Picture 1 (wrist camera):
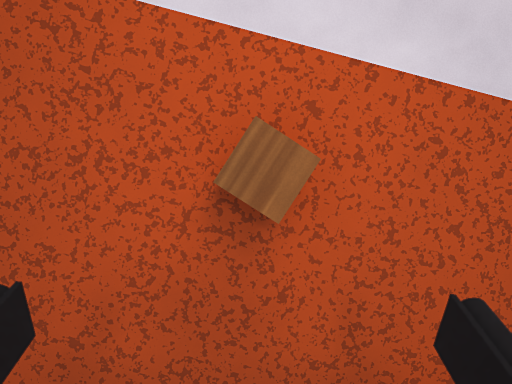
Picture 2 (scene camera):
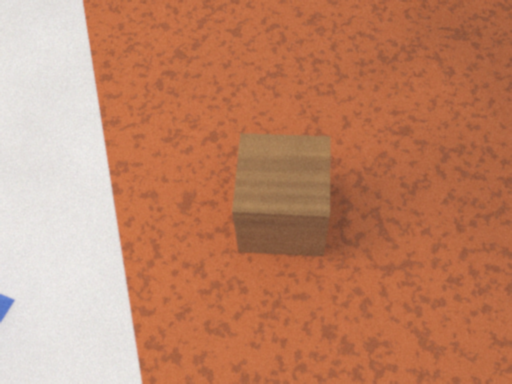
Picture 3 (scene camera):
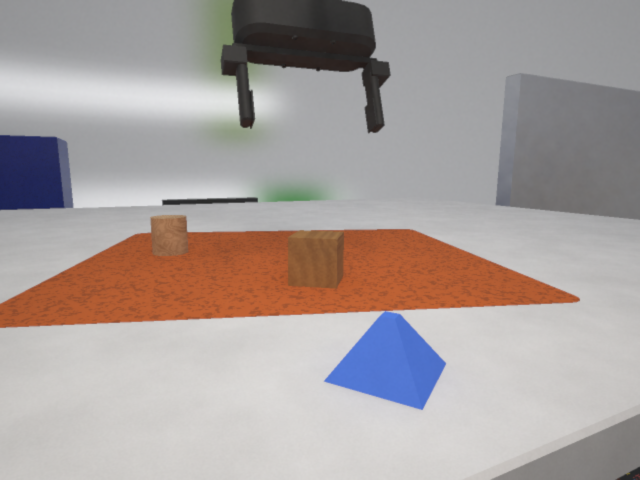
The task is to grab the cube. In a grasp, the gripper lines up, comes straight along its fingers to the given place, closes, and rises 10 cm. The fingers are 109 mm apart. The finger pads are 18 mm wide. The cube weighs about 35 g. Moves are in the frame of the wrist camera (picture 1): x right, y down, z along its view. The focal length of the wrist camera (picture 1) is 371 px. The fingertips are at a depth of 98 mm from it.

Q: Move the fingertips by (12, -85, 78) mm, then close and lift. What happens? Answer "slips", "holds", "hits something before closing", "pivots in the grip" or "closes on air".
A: closes on air

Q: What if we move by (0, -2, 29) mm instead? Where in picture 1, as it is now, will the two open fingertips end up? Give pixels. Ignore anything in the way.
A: (82, 275) and (399, 285)

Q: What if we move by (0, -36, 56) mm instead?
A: (112, 177) and (374, 188)
